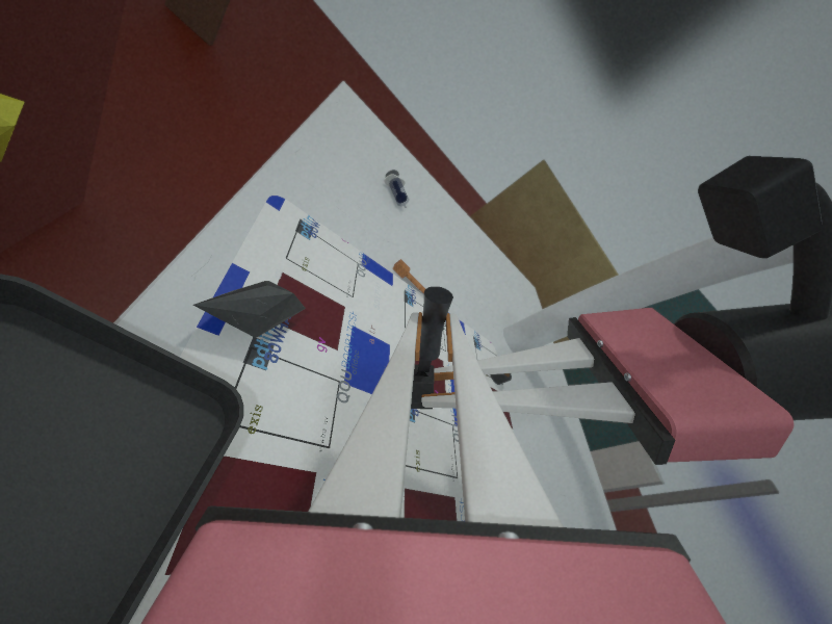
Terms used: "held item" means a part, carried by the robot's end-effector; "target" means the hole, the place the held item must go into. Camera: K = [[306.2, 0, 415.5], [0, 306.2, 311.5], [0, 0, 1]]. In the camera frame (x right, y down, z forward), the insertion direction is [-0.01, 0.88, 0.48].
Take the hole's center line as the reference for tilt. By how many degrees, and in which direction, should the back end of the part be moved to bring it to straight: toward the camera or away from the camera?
4°, away from the camera

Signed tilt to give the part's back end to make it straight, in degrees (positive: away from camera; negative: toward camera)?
+4°

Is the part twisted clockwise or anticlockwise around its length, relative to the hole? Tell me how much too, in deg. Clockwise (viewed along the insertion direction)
Can't tell exactly from this view: probably between 11° clockwise and 22° anticlockwise. A closer look or another angle would help.

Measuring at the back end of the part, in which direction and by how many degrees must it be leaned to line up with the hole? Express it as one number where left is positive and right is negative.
+8°

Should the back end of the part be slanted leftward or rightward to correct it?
It should be slanted leftward.

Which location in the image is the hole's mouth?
x=421, y=373

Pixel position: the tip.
x=423, y=369

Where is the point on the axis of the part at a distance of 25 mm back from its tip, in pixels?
x=429, y=340

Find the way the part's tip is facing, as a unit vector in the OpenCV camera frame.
[-0.14, 0.83, 0.54]

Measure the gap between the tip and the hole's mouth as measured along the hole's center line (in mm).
4.2

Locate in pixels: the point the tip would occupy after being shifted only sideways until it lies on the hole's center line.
x=421, y=368

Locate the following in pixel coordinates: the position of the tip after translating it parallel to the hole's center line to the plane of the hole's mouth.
x=423, y=374

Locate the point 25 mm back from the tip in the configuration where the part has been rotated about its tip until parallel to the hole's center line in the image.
x=424, y=338
